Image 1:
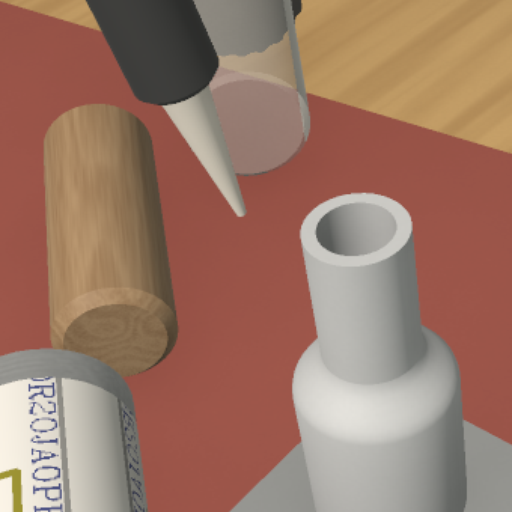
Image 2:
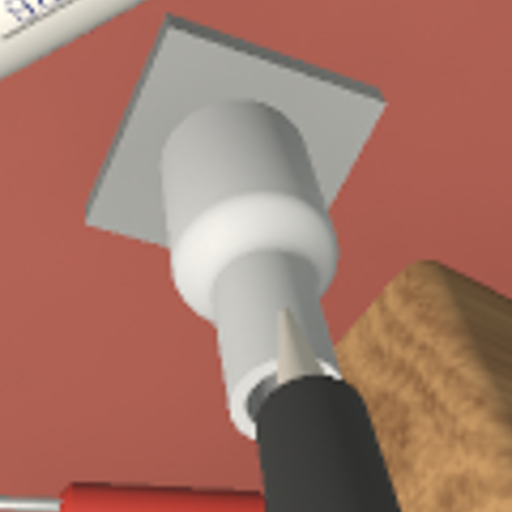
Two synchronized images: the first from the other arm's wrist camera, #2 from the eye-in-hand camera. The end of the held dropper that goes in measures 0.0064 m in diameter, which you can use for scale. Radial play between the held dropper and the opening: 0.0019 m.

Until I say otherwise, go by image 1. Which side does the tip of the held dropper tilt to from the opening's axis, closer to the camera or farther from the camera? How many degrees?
2 degrees closer
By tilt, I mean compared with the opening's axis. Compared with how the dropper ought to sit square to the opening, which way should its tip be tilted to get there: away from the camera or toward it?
Away from the camera
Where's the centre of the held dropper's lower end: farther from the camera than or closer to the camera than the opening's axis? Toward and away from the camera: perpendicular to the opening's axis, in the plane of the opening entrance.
Farther
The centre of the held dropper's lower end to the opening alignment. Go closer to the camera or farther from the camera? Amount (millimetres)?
5.1 mm closer
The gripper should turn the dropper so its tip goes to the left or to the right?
So the tip goes to the left.
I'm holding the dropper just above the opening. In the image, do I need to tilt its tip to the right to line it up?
No
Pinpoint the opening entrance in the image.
(356, 228)
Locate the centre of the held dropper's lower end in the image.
(241, 213)
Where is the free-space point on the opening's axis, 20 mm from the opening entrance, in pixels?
(338, 95)
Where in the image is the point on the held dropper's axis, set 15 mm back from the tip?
(196, 119)
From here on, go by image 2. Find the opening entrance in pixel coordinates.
(288, 401)
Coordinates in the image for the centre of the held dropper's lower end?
(285, 313)
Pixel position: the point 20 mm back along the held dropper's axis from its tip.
(310, 415)
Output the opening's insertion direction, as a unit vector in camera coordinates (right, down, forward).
[-0.15, -0.54, 0.83]
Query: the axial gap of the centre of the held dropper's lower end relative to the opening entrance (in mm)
1.2
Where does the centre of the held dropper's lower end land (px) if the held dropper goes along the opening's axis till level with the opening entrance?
(283, 305)
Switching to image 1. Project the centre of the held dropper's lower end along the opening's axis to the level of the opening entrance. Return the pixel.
(243, 220)
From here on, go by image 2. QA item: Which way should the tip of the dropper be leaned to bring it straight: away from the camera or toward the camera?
The tip should be leaned 11° toward the camera.
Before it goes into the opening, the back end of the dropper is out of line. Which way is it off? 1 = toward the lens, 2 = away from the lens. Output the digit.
1
